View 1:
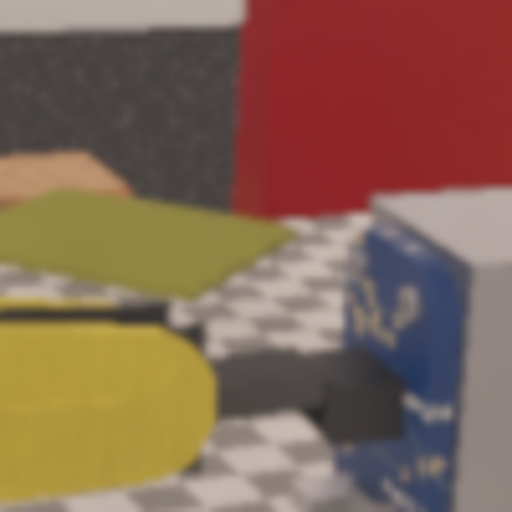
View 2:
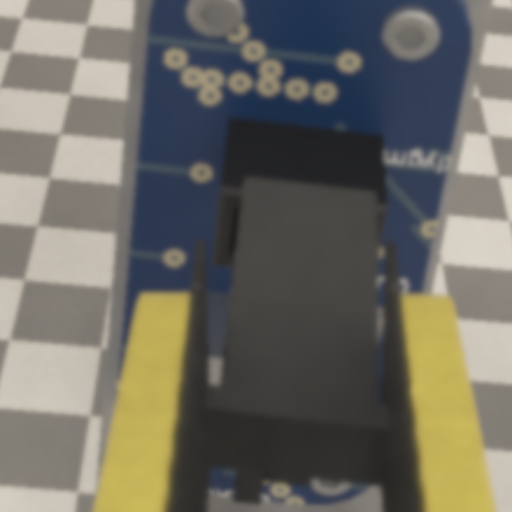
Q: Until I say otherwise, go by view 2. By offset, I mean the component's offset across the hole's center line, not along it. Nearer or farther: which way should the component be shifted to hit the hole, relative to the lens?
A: Farther
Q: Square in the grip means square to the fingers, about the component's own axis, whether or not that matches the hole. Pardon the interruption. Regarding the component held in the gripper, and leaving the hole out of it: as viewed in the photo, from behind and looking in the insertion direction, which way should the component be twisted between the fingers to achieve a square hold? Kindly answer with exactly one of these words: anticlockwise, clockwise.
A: anticlockwise
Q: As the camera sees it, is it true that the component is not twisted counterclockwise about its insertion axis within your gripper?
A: Yes
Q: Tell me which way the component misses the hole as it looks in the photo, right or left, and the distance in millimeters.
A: Right, 1 millimeter
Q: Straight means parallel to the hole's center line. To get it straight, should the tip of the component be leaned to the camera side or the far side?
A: Lean it 4° to the far side.
